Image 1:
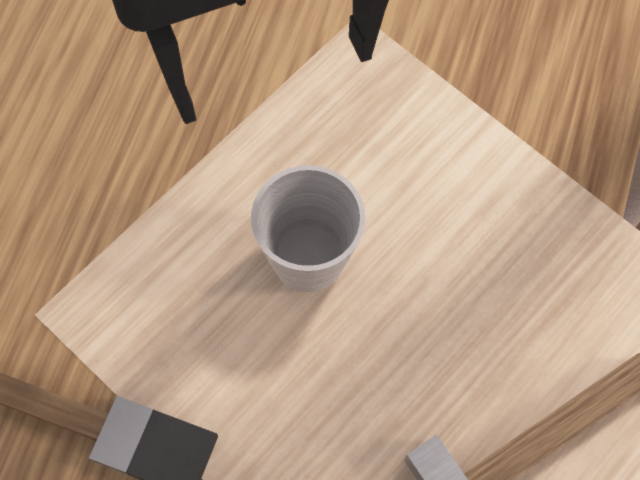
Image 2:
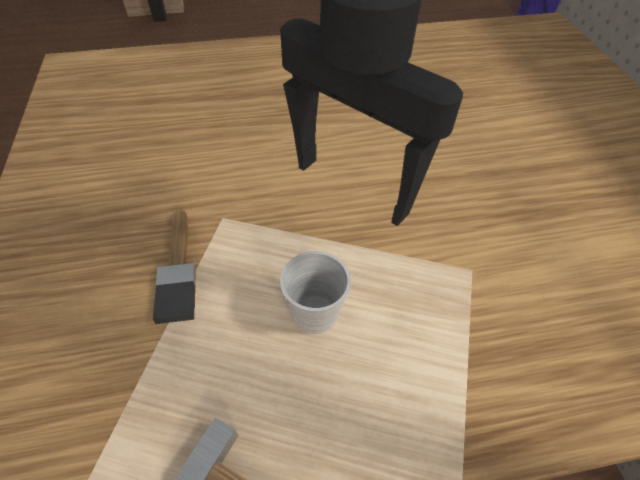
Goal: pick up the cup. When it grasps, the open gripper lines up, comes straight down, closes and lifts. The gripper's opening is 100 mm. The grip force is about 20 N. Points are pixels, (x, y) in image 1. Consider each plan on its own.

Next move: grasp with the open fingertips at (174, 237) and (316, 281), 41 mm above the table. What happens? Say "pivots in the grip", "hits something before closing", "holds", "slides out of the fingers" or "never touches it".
hits something before closing

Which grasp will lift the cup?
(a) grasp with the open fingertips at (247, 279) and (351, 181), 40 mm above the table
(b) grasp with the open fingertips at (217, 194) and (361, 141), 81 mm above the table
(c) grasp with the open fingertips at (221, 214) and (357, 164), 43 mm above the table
(a)

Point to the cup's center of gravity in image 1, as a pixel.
(308, 239)

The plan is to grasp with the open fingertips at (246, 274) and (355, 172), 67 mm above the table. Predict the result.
It's held firmly, and lifts cleanly.

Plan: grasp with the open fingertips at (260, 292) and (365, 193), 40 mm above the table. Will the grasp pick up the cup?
Yes.

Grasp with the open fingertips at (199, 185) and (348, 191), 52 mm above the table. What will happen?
A finger hits the cup on the way in.

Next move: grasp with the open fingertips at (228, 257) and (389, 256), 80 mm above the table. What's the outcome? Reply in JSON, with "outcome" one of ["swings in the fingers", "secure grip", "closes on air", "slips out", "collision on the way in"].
{"outcome": "closes on air"}

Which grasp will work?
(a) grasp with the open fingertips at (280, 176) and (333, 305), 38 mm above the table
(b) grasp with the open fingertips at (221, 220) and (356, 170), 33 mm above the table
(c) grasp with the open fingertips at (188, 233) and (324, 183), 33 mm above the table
(a)

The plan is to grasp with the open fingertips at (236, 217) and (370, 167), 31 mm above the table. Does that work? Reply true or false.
false
